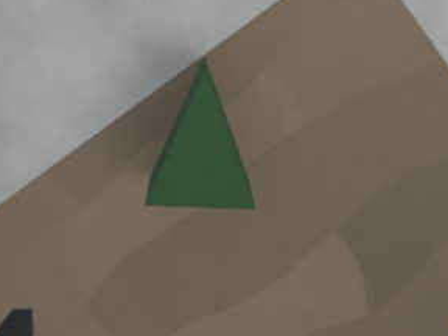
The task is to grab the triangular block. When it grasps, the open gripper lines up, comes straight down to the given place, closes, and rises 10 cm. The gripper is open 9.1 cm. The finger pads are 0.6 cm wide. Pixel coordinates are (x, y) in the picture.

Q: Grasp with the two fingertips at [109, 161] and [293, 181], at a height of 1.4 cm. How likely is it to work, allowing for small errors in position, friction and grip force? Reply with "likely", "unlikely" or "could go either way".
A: likely
